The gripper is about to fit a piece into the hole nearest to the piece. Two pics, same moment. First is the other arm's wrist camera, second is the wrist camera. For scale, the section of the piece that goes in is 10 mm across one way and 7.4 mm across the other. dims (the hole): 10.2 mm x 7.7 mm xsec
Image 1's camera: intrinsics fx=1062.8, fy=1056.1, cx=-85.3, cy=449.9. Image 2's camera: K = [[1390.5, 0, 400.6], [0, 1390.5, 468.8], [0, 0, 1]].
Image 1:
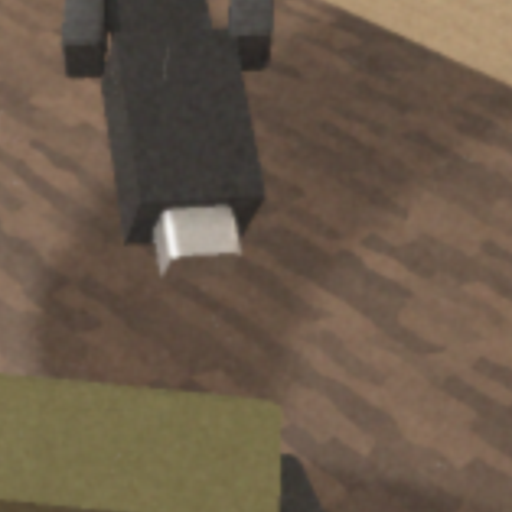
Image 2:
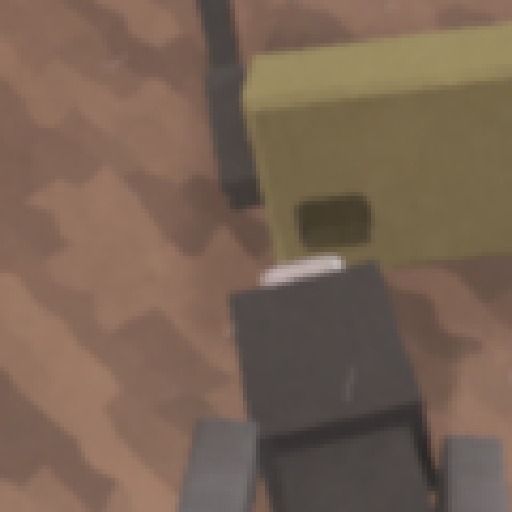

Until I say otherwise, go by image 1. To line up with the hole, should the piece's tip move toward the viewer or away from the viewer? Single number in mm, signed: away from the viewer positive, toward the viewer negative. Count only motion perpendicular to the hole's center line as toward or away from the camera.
3.0
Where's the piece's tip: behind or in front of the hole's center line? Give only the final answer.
In front
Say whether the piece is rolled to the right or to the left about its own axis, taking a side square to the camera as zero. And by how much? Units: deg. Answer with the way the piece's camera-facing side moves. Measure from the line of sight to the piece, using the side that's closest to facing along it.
Right, 19°
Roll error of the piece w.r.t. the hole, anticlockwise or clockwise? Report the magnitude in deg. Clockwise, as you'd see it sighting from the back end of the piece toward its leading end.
Anticlockwise, 1°
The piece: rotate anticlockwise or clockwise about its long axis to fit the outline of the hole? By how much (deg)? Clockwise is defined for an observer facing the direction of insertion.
Clockwise, 1°
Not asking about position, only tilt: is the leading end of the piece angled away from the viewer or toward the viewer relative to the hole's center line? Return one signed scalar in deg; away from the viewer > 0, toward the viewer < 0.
0
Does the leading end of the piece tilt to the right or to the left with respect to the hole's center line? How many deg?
Right, 11°
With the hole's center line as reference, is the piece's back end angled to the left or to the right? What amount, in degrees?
Left, 11°
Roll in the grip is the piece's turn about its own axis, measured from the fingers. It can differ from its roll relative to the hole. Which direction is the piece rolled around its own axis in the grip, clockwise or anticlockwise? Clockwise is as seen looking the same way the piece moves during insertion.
Anticlockwise
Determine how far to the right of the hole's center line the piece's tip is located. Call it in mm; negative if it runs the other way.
2.5
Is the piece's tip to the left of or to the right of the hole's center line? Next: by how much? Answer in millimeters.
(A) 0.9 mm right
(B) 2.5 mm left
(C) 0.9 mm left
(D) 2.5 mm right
D
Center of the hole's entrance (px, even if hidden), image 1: (173, 432)
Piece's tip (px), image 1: (200, 266)
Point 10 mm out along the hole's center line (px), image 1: (176, 364)
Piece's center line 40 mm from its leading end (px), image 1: (159, 29)
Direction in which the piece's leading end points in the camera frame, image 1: [0.07, 0.95, -0.31]
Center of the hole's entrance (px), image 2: (334, 223)
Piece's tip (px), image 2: (304, 288)
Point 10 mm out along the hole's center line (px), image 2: (330, 258)
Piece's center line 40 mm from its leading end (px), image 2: (355, 497)
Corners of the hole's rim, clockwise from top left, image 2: (291, 201), (368, 192), (377, 244), (302, 253)
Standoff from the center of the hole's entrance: 23.3 mm
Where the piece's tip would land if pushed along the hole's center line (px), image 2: (316, 200)
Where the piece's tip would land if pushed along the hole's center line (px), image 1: (193, 426)
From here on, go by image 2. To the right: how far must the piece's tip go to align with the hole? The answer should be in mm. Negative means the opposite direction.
2.8
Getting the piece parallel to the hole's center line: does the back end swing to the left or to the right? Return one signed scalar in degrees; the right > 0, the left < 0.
-11
